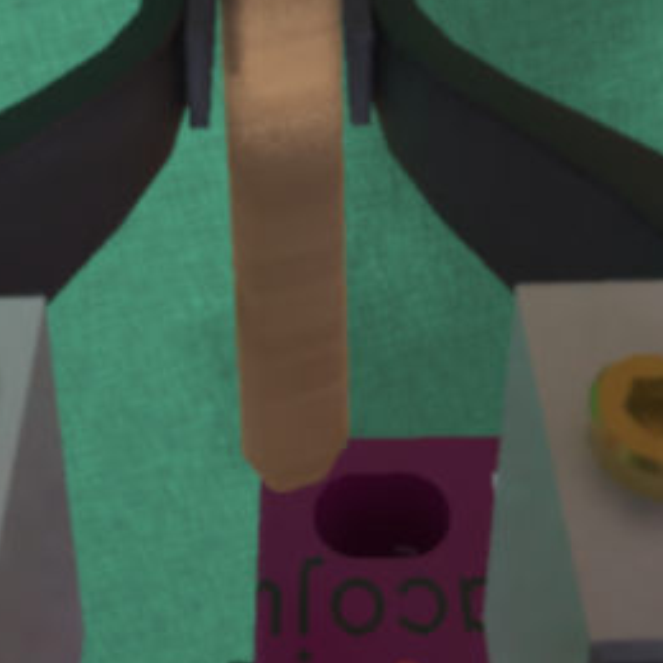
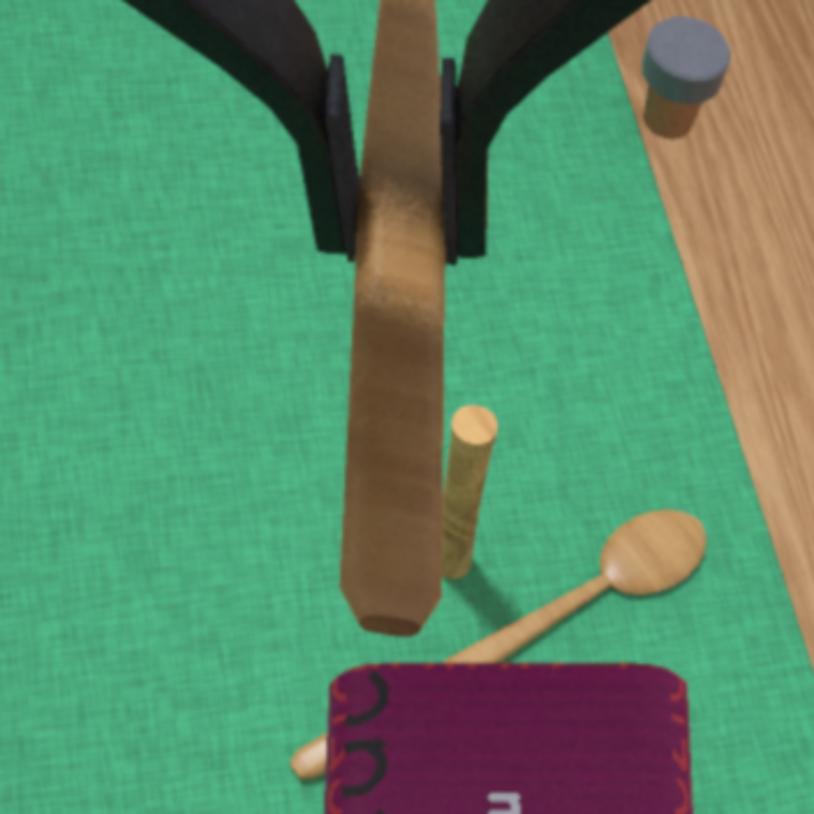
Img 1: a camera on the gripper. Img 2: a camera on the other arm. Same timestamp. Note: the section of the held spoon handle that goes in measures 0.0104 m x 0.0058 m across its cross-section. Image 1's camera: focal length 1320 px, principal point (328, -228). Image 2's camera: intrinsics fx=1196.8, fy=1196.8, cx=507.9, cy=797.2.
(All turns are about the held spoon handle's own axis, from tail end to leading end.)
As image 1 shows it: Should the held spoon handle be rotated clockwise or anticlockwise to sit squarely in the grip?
clockwise
